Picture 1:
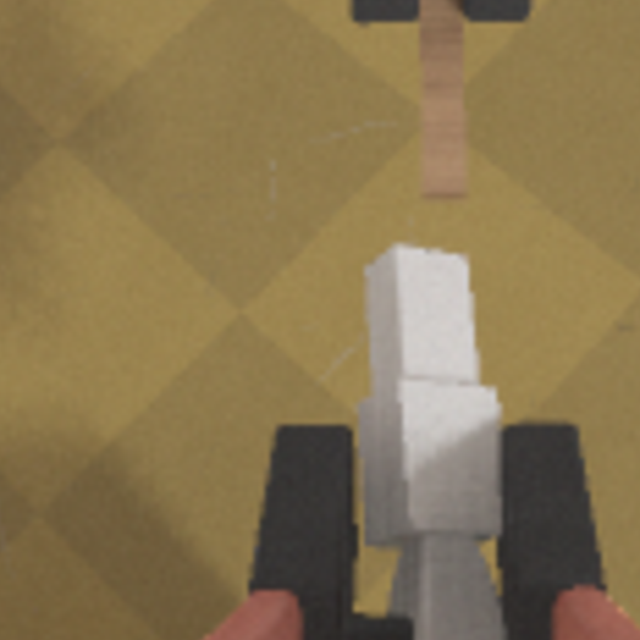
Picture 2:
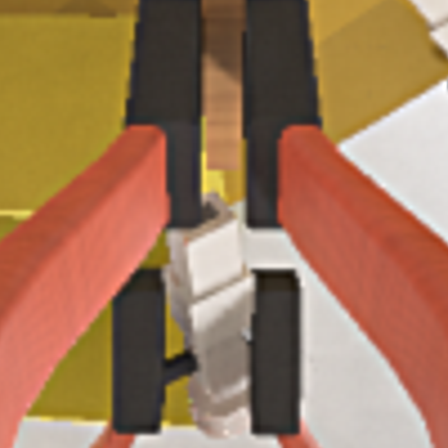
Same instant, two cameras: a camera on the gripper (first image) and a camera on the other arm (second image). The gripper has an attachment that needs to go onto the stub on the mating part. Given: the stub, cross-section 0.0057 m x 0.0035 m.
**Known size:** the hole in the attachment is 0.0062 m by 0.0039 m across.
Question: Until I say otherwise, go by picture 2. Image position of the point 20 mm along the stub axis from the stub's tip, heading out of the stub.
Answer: (223, 216)
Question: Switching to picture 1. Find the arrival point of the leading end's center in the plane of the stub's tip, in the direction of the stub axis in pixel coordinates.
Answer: (414, 185)
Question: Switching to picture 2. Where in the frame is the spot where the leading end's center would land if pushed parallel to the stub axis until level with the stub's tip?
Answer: (199, 187)
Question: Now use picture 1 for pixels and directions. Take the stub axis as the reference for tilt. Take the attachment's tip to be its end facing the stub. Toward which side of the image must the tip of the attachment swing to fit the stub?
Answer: Right
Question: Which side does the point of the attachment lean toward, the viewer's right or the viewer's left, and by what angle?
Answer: The viewer's left, 3°
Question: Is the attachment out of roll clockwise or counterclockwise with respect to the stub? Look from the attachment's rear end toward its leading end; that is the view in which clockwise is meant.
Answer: Clockwise
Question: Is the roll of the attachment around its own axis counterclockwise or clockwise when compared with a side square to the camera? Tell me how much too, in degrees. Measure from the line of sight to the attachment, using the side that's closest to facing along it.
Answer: Unclear from this view: somewhere between 56 deg clockwise and 25 deg clockwise. A closer look or another angle would help.
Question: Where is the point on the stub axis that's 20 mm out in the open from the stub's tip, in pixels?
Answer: (448, 348)
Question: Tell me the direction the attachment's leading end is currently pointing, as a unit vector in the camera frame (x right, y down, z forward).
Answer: [-0.07, -0.85, 0.52]
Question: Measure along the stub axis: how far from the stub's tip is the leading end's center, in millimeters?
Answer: 9.9 mm
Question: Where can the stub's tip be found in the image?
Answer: (445, 197)
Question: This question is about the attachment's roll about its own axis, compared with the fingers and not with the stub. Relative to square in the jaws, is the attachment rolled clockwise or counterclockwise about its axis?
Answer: Clockwise
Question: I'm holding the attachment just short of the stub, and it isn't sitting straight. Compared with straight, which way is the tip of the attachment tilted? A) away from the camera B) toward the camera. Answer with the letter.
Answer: A
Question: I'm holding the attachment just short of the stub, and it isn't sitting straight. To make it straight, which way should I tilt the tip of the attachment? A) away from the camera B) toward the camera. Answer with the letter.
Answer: B
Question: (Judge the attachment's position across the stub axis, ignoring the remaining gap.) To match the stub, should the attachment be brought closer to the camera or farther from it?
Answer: Farther
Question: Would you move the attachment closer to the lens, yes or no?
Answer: No
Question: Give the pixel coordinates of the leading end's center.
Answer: (415, 261)
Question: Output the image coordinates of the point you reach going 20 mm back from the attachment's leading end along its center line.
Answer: (427, 414)
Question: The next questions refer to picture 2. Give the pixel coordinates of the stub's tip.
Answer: (223, 161)
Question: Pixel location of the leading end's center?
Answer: (200, 215)
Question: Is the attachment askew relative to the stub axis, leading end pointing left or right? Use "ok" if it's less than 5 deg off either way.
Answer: ok
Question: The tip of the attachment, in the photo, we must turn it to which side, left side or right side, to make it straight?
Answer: right
